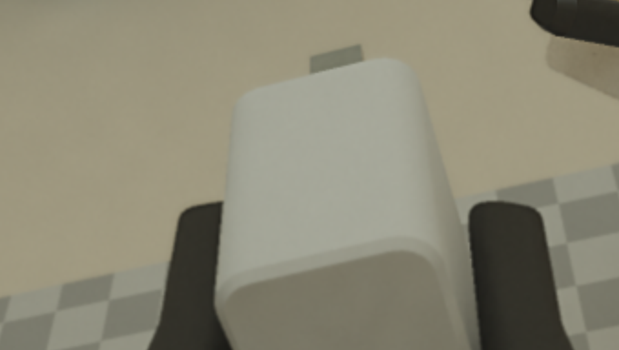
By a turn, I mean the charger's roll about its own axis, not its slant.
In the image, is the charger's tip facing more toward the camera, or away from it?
Away
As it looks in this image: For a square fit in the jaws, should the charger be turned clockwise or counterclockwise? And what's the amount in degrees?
15 deg clockwise
